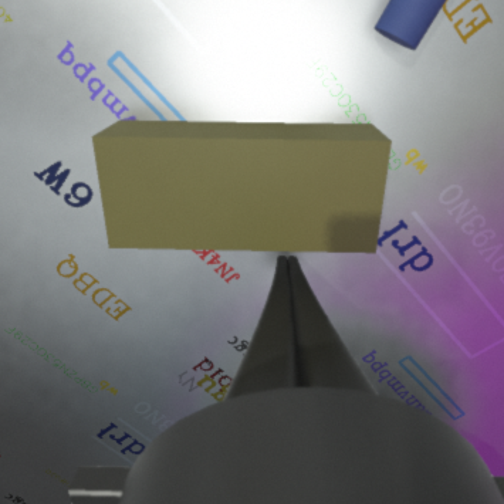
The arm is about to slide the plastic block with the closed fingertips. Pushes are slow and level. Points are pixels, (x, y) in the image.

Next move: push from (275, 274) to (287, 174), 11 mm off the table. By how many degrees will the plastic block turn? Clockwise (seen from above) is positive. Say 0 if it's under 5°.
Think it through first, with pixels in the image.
In the image, it goes mostly up.
The center of mass is at (243, 184).
The push's line passes right of the center of mass.
Pushing up, right of the center of mass, turns it counterclockwise.
Answer: -34
